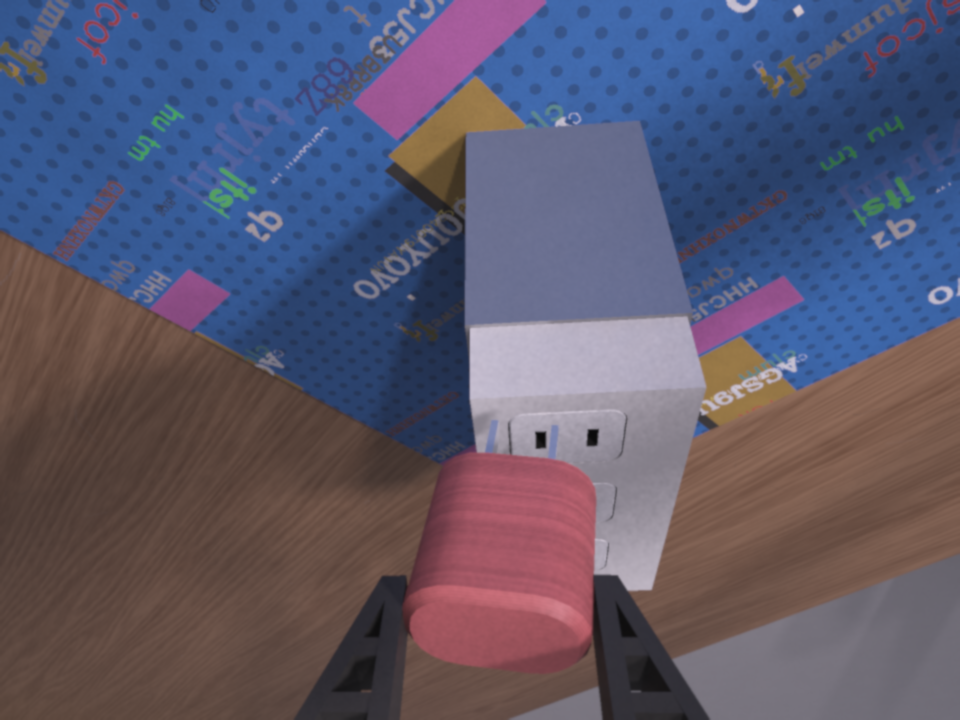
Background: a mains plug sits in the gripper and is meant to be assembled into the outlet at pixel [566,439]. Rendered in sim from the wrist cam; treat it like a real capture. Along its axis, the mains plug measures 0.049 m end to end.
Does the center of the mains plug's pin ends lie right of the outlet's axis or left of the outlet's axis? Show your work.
Tip at [524, 432], outlet at [566, 439]
Gap along the axis ≈ 12.6 mm
Pushed straight in, it lands at [522, 386]
Its miss has a component of 39.9 px left
Scale that way ≈ 4.25 px/mm
Offset = 39.9 / 4.25 = 9.4 mm
=> left
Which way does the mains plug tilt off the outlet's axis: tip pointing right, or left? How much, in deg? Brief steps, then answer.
Tip at [524, 432]
30 mm back along its center line: [508, 543]
If it were straight, that would be at [532, 565]
The difference has a component of 21.5 px left
At about 5.44 px/mm, that's 21.5 / 5.44 = 4.0 mm
Its rear end leans asin(4.0 / 30) = 8° that way, so its tip points right
=> right, 8°
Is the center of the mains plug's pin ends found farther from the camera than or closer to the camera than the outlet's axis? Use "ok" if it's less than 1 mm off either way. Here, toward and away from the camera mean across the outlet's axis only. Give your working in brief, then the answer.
Tip at [524, 432], outlet at [566, 439]
Gap along the axis ≈ 12.6 mm
Pushed straight in, it lands at [522, 386]
Its miss has a component of 55.9 px closer to the camera
Scale that way ≈ 2.5 px/mm
Offset = 55.9 / 2.5 = 22.4 mm
=> closer
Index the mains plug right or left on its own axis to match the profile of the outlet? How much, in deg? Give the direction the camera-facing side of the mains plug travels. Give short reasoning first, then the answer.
Across its tip, its midline runs from [492, 429] to [558, 435]
Matched to the outlet, that would run from [492, 430] to [558, 434]
So it's rolled about 2° right
=> left, 2°
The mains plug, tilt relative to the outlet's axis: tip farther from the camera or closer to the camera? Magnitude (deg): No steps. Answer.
farther, 14°
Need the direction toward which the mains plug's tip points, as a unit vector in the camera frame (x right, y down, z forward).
[0.15, -0.59, 0.79]
